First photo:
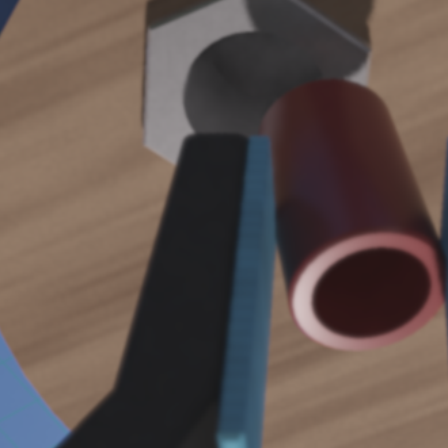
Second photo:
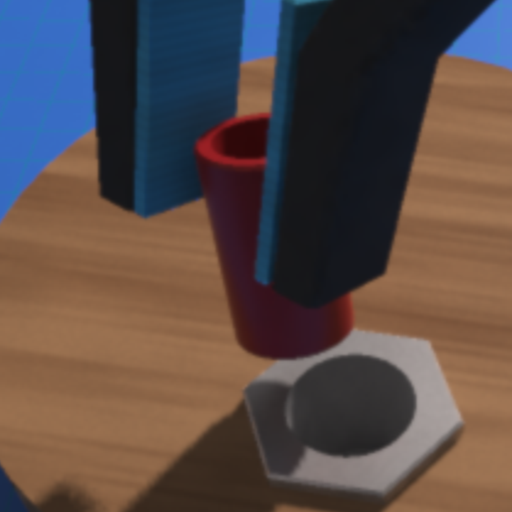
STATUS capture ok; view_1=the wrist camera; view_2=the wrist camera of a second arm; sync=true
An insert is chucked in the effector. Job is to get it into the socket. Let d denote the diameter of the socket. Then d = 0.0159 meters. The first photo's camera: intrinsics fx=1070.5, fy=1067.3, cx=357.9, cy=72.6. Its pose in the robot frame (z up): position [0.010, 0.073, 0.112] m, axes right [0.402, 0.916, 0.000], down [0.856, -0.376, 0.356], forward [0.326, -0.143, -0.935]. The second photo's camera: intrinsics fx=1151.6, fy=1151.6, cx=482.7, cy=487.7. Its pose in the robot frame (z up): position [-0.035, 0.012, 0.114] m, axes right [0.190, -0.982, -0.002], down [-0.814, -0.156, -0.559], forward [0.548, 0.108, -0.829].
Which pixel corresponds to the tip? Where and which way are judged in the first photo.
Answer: [325, 136]
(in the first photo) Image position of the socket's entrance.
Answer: [255, 99]
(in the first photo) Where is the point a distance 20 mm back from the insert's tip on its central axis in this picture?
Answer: [364, 268]
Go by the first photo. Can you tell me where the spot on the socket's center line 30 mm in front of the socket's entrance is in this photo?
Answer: [222, 235]
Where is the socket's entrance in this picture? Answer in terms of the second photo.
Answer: [351, 404]
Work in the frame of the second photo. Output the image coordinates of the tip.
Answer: [295, 326]
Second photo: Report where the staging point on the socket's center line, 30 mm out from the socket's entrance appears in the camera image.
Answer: [321, 217]
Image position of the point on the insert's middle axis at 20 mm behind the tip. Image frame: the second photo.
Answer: [265, 166]
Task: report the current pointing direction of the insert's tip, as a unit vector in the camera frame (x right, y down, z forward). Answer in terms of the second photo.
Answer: [0.05, 0.76, 0.65]
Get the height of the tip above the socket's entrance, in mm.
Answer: 8 mm
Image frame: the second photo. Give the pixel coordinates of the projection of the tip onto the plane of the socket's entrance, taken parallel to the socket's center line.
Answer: [304, 371]
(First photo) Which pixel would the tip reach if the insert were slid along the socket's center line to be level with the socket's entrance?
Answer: [328, 106]
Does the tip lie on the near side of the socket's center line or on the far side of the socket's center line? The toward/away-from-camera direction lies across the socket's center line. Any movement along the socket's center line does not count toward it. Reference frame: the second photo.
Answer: far side
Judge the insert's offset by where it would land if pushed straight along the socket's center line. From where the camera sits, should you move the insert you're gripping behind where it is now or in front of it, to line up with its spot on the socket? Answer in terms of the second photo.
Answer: In front
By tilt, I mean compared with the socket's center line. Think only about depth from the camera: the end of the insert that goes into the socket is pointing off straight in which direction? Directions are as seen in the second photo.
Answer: Toward the camera
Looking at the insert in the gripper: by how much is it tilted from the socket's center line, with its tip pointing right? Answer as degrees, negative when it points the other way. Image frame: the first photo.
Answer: -13
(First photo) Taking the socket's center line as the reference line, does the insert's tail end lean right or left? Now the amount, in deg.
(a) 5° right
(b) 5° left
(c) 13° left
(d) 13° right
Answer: d
